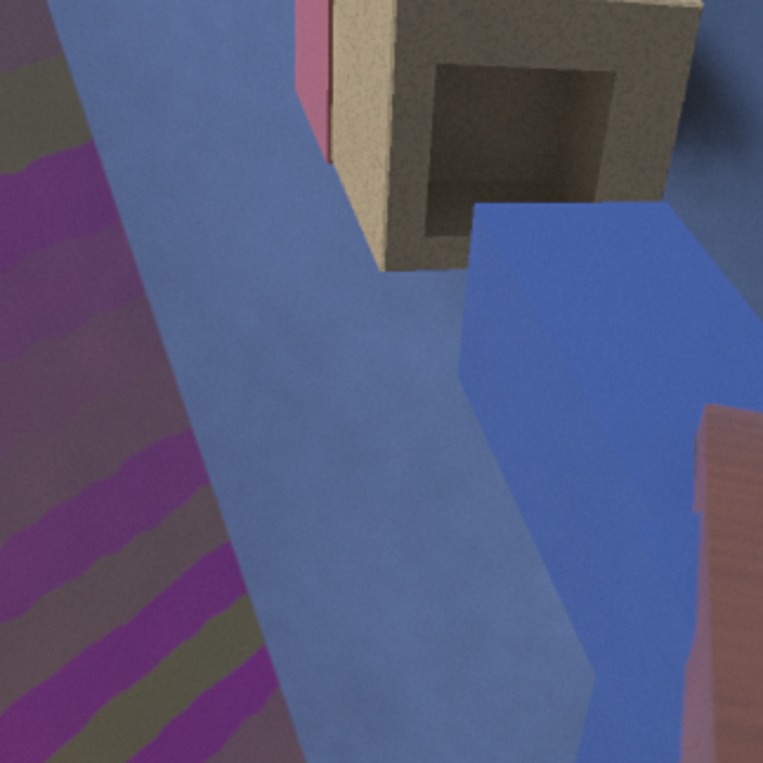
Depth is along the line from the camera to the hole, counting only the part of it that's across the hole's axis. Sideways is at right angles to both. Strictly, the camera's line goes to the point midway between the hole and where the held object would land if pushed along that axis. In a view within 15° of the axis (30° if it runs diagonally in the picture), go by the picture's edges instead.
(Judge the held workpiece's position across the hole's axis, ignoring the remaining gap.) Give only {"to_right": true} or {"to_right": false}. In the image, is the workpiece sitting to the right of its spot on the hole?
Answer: {"to_right": false}

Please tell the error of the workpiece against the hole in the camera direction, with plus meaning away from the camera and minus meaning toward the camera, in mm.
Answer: +2.5 mm
